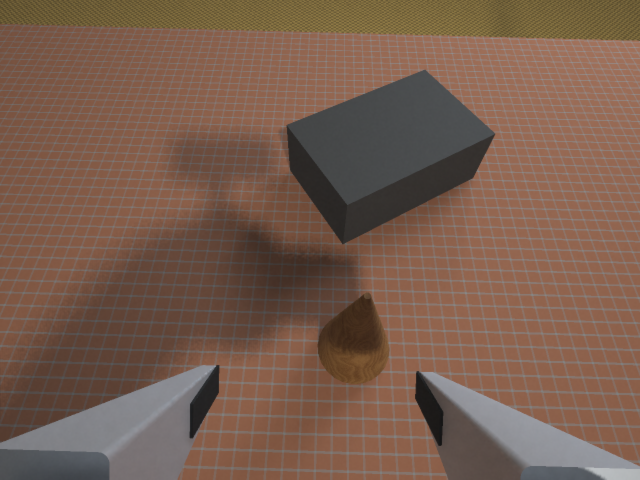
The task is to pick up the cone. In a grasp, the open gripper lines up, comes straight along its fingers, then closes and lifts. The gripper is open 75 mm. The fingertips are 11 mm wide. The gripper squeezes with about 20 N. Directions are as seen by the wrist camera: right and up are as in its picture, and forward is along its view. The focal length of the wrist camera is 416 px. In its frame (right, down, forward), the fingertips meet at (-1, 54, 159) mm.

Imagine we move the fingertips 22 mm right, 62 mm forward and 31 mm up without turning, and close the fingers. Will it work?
Yes.

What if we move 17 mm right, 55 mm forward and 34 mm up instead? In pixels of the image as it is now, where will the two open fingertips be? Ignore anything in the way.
(278, 277) and (423, 282)

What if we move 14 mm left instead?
(183, 378) and (379, 384)
